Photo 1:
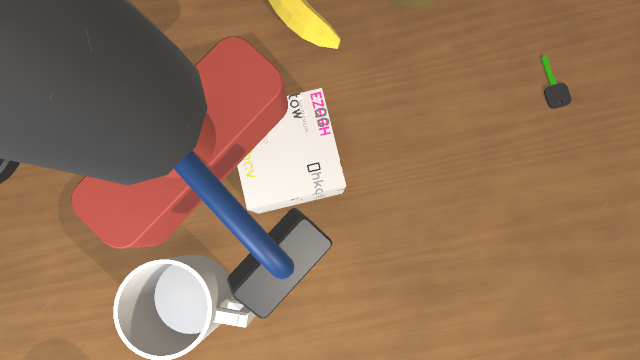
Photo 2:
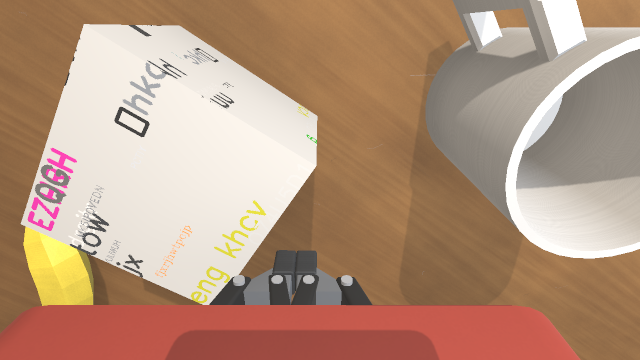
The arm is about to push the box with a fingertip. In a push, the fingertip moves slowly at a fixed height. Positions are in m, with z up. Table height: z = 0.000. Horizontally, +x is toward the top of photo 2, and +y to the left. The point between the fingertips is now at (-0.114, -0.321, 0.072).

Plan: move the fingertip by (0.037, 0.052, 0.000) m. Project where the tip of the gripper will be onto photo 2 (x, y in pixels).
(168, 189)

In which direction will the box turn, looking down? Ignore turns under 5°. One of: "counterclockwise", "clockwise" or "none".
none
